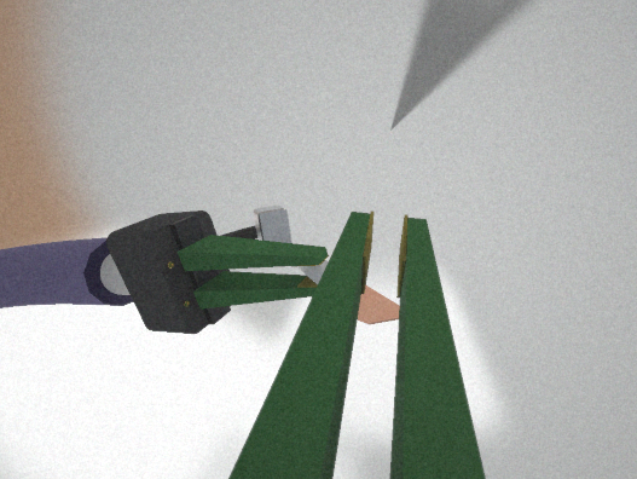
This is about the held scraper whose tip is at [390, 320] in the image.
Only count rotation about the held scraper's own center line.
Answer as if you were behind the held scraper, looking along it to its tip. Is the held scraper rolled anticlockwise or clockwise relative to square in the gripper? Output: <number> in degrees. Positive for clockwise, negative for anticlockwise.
-16
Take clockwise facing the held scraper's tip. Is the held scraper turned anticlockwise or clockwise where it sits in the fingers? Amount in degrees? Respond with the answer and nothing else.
Clockwise, 16°
